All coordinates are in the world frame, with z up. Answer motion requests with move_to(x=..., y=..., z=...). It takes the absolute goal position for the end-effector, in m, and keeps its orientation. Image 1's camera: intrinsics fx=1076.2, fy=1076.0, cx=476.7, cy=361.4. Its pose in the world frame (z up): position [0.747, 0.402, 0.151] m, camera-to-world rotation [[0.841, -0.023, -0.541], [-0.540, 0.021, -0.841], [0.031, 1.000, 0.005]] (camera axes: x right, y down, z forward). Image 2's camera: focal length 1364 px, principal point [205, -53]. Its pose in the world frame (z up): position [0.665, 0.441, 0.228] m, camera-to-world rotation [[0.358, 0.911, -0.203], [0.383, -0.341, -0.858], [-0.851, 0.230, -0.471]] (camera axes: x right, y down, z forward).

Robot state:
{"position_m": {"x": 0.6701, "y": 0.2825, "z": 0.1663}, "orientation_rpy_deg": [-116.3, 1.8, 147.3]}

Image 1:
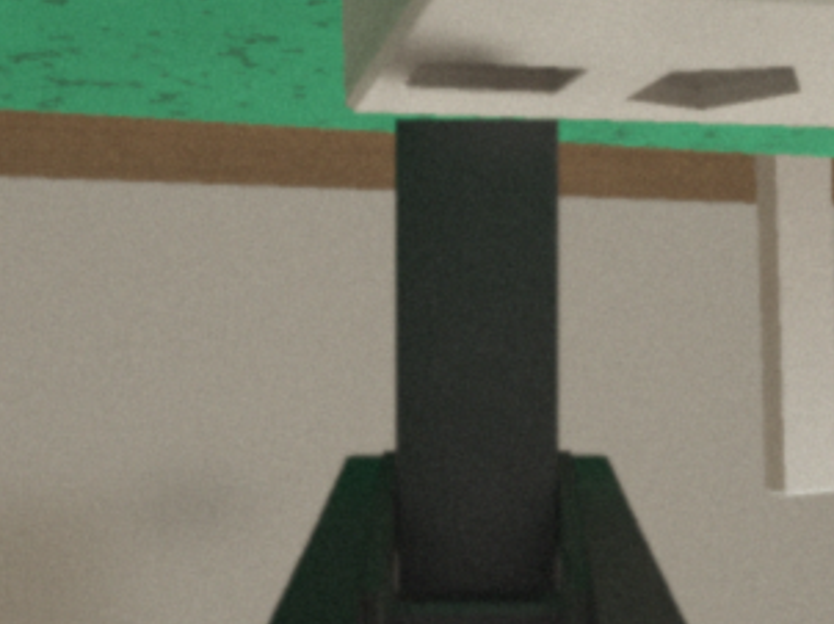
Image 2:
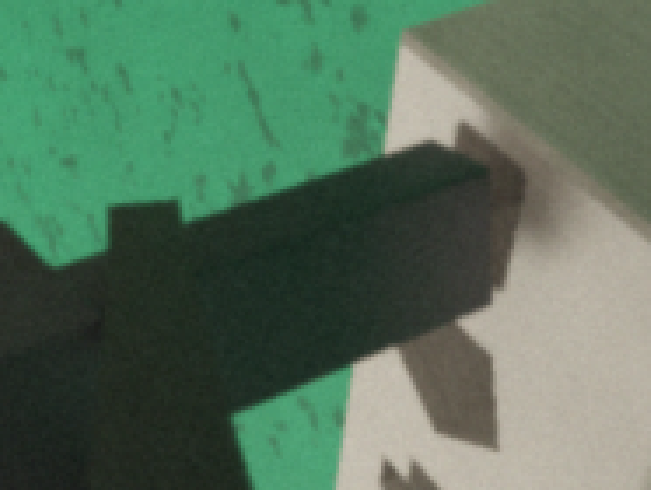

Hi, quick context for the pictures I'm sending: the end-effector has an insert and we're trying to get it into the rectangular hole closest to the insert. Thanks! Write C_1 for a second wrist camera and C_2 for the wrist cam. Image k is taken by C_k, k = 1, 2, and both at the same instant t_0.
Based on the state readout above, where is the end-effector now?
{"x": 0.6701, "y": 0.2825, "z": 0.1663}
